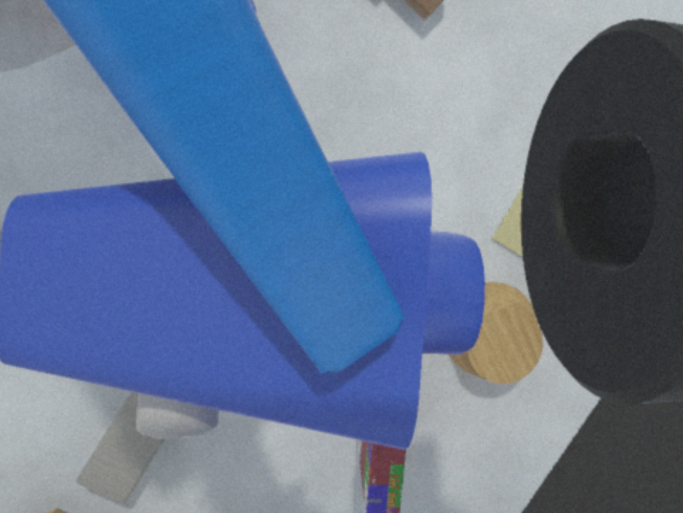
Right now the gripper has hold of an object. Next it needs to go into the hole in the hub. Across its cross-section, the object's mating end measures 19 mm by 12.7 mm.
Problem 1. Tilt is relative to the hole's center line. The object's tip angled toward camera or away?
toward
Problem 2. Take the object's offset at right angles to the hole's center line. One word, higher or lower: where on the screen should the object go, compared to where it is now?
higher
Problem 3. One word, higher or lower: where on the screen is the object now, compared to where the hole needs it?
lower
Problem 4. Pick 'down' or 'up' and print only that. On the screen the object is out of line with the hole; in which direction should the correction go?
up
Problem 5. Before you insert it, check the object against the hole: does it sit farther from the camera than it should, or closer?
Farther
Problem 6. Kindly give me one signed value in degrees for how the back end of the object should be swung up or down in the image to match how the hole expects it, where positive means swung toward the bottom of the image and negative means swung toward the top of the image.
+2°
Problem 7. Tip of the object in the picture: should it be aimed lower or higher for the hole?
higher
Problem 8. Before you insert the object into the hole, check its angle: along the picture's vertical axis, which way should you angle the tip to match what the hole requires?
Up
